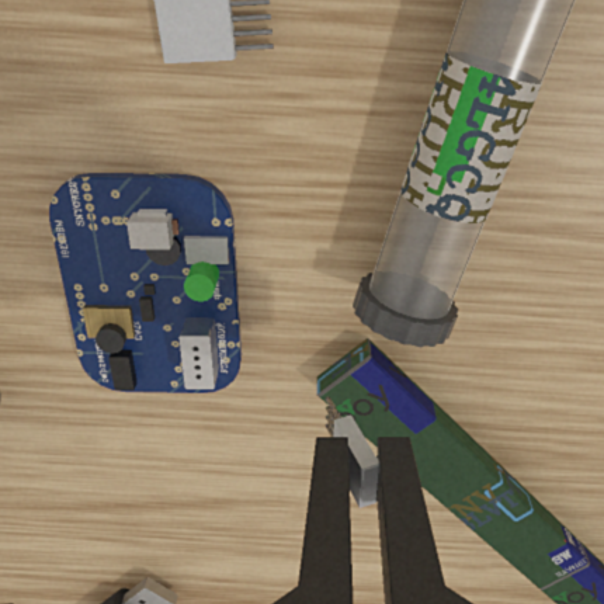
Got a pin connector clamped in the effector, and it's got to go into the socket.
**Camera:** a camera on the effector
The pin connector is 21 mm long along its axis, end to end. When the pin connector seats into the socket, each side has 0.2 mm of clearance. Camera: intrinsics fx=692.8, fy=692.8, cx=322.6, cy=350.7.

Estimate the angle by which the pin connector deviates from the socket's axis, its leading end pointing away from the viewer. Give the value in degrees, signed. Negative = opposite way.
-3
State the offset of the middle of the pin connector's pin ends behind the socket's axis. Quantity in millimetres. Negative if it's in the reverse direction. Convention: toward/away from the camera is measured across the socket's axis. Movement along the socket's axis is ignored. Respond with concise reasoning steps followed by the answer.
Leading end at (327, 412), socket at (197, 363)
Gap along the axis ≈ 18.6 mm
Pushed straight in, it lands at (327, 362)
Its miss has a component of 20.6 px toward the viewer
Scale that way ≈ 3.64 px/mm
Offset = 20.6 / 3.64 = 5.7 mm
Answer: -5.7
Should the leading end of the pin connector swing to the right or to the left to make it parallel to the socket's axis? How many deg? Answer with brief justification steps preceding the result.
Leading end at (327, 412)
20 mm back along its center line: (368, 483)
If it were straight, that would be at (326, 479)
The difference has a component of 42.9 px to the right
At about 5.43 px/mm, that's 42.9 / 5.43 = 7.9 mm
Its tail end leans asin(7.9 / 20) = 23° that way, so its leading end points to the left
Answer: Right, 23°
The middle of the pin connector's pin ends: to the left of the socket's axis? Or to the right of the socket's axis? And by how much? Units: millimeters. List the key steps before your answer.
Leading end at (327, 412), socket at (197, 363)
Gap along the axis ≈ 18.6 mm
Pushed straight in, it lands at (327, 362)
Its miss has a component of 129.0 px to the right
Scale that way ≈ 4.4 px/mm
Offset = 129.0 / 4.4 = 29.3 mm
Answer: Right, 29.3 mm
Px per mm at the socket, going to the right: 4.4
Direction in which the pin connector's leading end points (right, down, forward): [-0.37, -0.60, 0.71]
